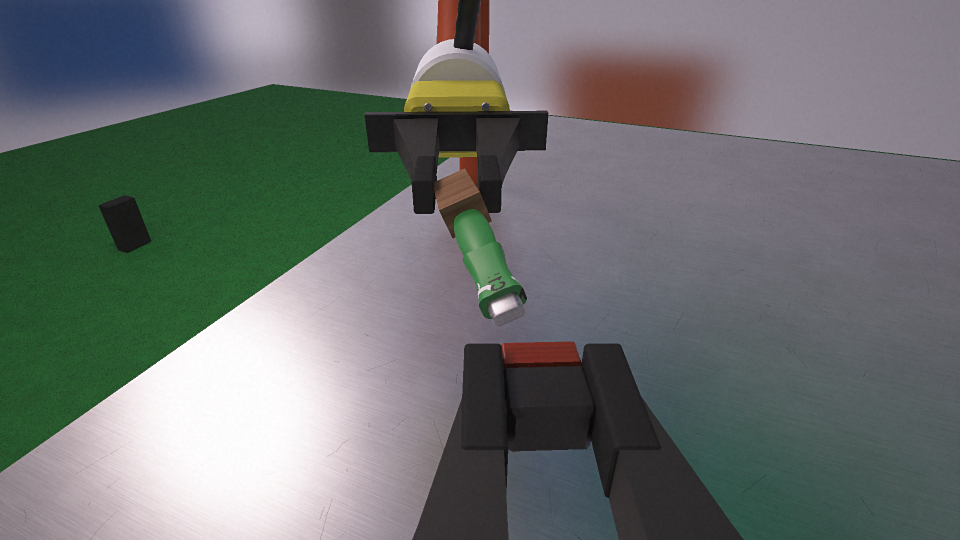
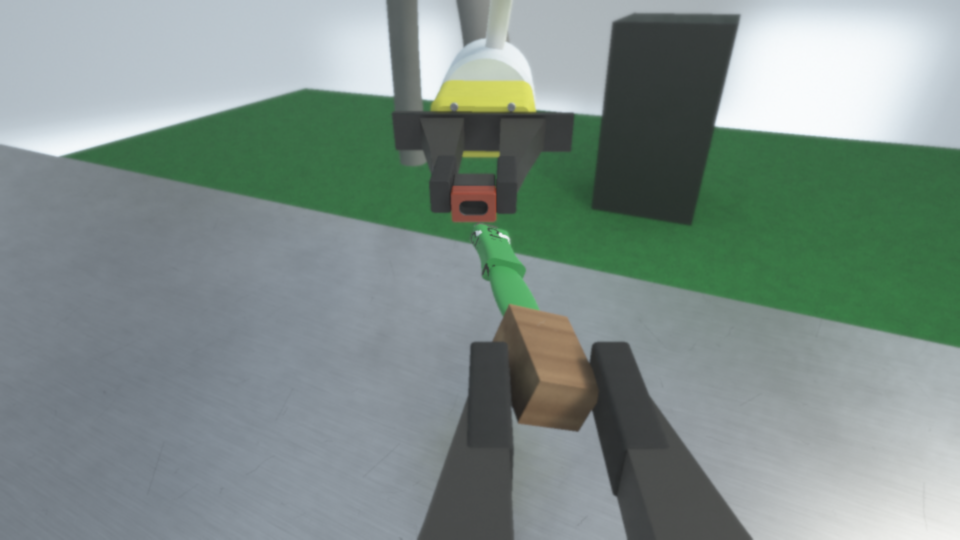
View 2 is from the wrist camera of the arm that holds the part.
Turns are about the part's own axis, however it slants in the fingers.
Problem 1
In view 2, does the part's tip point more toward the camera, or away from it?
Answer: away
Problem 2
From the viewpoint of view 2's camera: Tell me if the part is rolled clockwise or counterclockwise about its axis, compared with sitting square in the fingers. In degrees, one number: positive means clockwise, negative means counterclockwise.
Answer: 21
